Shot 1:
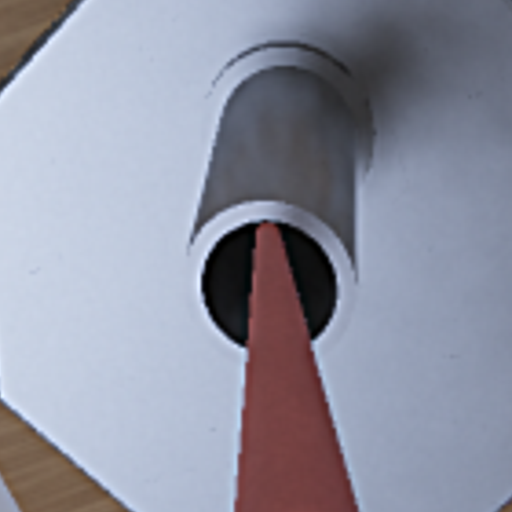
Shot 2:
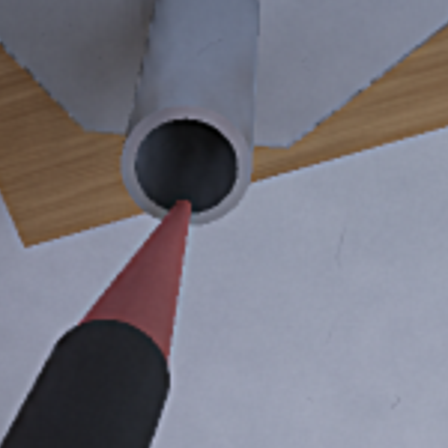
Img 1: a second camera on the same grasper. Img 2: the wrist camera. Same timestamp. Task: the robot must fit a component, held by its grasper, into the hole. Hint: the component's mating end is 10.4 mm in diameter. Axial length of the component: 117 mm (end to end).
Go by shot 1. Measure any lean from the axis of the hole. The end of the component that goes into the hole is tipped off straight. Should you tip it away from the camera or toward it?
away
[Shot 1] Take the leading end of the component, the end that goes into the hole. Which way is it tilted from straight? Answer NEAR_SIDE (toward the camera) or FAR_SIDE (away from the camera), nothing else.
NEAR_SIDE
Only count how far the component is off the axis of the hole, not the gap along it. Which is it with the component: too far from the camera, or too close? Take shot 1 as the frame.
Too close to the camera, 5.2 mm.
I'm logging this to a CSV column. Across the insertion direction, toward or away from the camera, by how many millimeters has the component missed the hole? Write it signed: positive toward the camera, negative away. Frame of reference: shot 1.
5.2
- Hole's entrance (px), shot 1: (269, 288)
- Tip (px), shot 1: (268, 232)
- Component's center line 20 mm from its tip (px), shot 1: (279, 344)
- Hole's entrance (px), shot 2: (186, 167)
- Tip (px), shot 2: (183, 207)
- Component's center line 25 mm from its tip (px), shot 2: (153, 274)
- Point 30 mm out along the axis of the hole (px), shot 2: (169, 290)
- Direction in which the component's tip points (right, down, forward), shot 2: [0.15, -0.43, 0.89]
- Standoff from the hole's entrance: 0.3 mm
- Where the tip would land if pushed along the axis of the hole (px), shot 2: (183, 206)
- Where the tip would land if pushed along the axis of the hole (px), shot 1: (268, 231)
